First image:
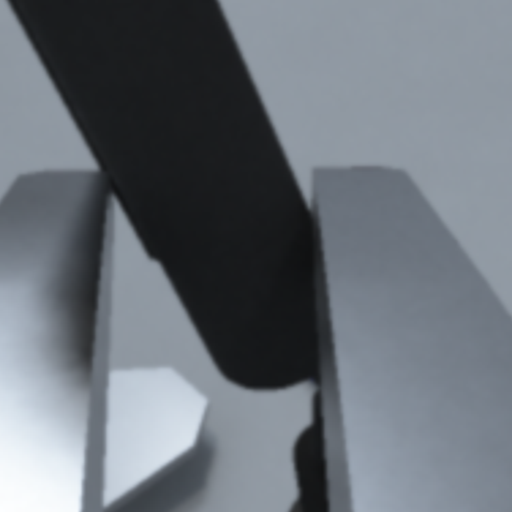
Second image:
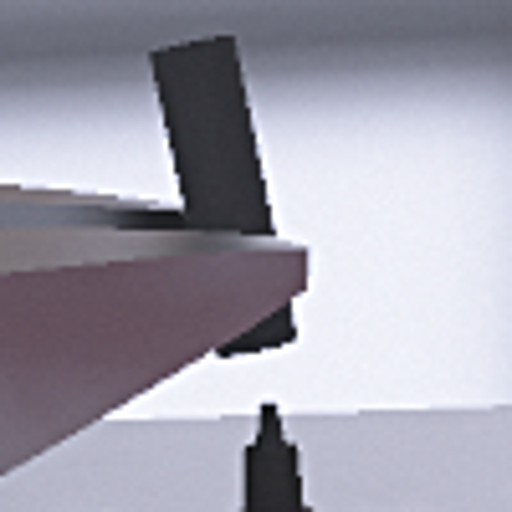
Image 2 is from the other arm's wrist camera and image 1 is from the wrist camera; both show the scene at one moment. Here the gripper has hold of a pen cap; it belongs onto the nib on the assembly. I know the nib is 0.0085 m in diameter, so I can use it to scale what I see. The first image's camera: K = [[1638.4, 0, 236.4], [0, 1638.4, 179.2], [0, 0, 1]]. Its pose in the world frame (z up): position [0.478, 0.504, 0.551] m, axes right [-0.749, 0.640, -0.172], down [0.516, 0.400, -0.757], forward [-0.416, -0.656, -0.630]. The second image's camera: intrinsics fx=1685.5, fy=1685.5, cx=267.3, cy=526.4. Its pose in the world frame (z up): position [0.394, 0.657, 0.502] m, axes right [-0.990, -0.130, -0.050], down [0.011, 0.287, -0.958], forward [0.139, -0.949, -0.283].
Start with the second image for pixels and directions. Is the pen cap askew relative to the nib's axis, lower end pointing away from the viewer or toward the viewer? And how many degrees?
Toward, 3 degrees
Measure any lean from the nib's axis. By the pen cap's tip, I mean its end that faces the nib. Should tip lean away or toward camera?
away
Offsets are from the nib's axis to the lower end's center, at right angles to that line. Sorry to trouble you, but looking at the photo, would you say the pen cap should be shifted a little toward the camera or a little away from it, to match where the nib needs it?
toward
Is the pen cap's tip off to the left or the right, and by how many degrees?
The right, 9°
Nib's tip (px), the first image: (326, 398)
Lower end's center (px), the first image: (282, 332)
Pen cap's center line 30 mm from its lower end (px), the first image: (147, 57)
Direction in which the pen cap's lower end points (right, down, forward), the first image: [0.32, 0.67, 0.67]
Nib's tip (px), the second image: (268, 403)
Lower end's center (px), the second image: (257, 347)
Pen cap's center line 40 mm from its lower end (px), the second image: (194, 57)
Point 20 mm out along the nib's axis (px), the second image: (261, 259)
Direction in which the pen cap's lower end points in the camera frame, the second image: [0.21, 0.95, 0.22]
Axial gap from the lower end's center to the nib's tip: 7 mm
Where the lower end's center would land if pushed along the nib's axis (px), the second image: (260, 400)
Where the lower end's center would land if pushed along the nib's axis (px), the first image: (296, 396)
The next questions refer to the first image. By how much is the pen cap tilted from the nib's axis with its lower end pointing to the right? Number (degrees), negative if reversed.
9
